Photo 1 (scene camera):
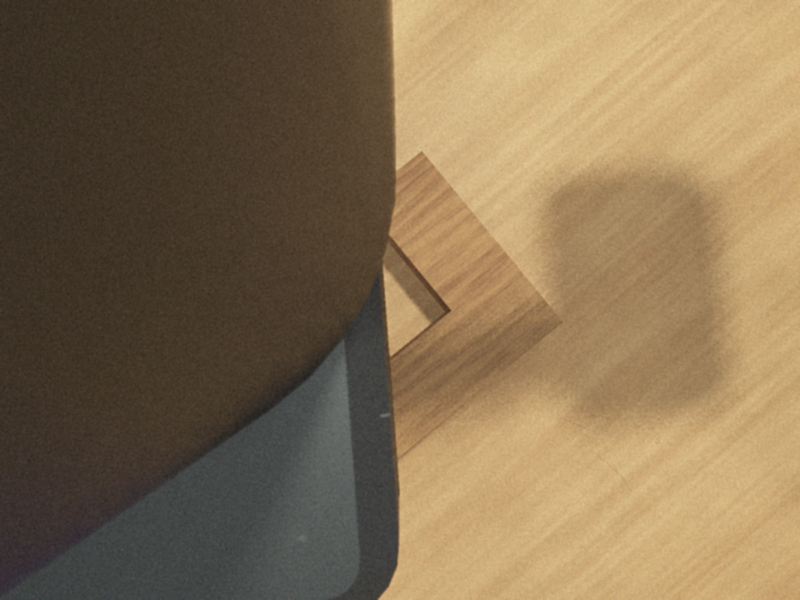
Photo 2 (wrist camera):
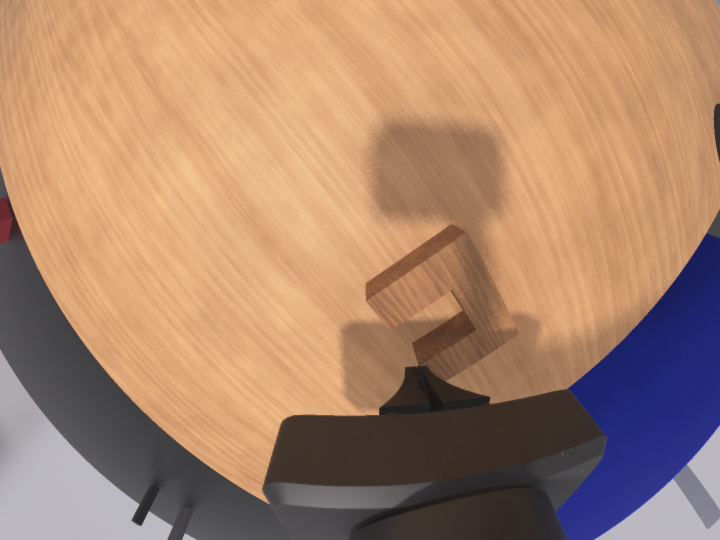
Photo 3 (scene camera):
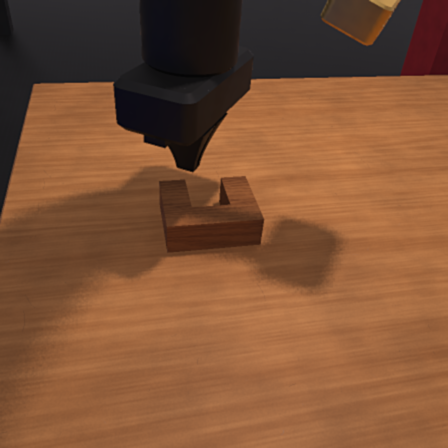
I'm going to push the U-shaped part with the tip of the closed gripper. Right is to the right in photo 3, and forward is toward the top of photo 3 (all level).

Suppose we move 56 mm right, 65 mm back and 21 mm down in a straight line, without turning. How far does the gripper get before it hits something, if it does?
About 40 mm
